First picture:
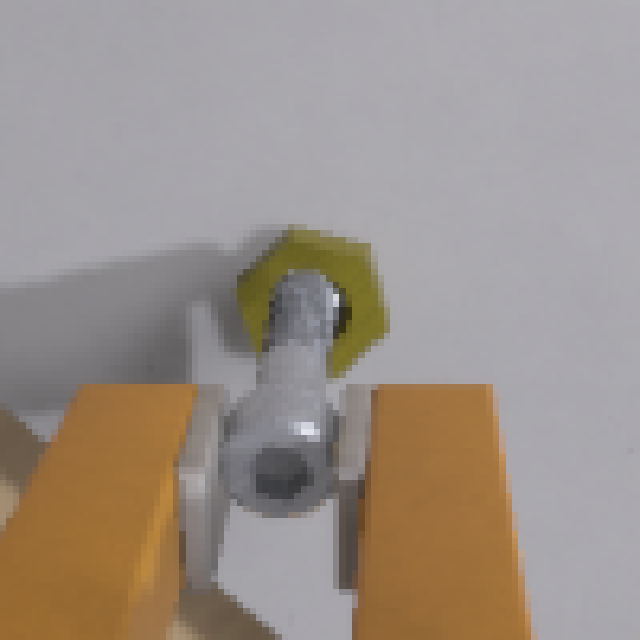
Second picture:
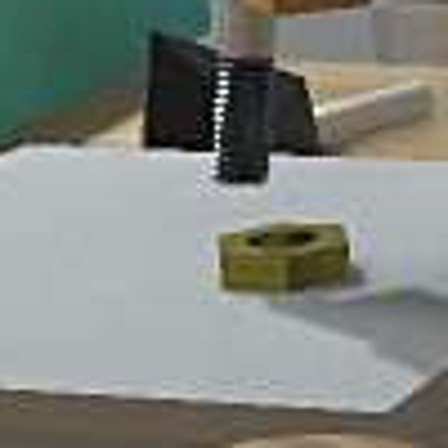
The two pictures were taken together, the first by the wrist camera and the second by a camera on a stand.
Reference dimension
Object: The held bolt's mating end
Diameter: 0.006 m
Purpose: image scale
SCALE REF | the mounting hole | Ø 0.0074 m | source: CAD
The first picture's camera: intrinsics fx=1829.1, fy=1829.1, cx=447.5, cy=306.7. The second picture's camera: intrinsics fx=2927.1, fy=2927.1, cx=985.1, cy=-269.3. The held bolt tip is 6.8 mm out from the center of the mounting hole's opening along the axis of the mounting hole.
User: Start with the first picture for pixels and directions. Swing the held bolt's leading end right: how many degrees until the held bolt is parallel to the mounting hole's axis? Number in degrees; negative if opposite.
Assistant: 1
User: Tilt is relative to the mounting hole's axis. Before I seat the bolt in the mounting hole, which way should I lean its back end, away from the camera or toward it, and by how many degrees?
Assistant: Toward the camera, by 5 degrees.
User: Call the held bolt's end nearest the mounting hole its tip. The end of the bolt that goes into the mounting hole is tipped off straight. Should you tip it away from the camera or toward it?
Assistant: away
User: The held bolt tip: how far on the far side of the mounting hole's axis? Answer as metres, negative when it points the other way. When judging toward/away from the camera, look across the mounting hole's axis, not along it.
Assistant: -0.0042
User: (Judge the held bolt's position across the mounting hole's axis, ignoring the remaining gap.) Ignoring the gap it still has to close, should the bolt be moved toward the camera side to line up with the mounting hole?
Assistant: No
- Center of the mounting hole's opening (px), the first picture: (312, 312)
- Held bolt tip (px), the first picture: (304, 298)
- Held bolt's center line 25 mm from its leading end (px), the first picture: (282, 449)
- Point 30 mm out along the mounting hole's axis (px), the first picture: (286, 461)
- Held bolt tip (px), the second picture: (240, 181)
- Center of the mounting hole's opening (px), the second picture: (282, 239)
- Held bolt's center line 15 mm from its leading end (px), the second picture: (247, 38)
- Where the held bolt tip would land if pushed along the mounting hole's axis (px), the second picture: (243, 245)
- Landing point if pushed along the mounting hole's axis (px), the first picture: (309, 270)
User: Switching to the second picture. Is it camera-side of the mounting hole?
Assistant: Yes.
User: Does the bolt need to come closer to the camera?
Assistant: No.
